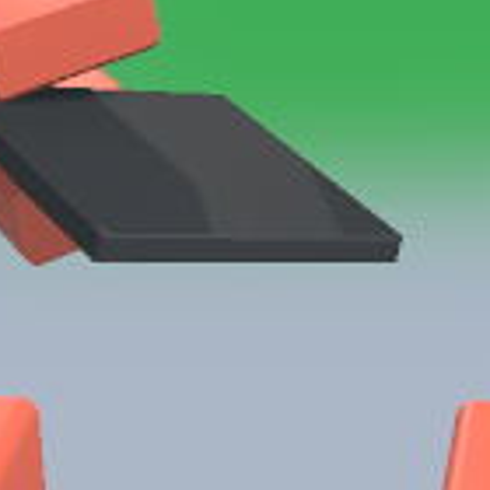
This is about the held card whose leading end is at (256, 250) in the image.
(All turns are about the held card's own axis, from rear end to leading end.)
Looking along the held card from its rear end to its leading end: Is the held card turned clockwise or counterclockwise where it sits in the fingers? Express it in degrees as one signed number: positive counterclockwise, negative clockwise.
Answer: 24

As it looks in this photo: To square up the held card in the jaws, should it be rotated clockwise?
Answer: no
